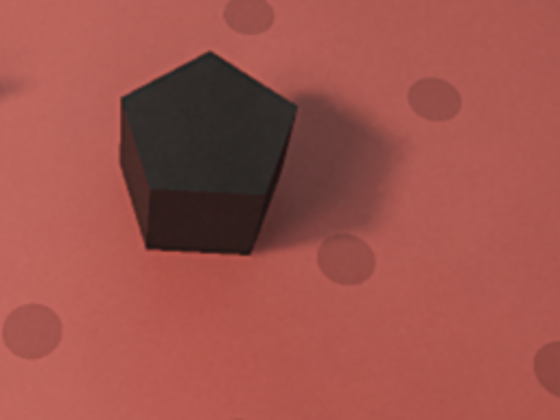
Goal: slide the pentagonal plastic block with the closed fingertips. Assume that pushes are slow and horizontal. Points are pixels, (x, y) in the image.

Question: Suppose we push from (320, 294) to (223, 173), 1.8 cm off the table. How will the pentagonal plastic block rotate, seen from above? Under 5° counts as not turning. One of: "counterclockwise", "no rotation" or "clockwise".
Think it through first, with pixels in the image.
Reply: In the image, it goes mostly up.
The center of mass is at (204, 159). Projected to the push's height, it's at (205, 150).
The push's line passes through the center of mass.
Pushing up, through the center of mass, slides it with almost no turn.
Answer: no rotation
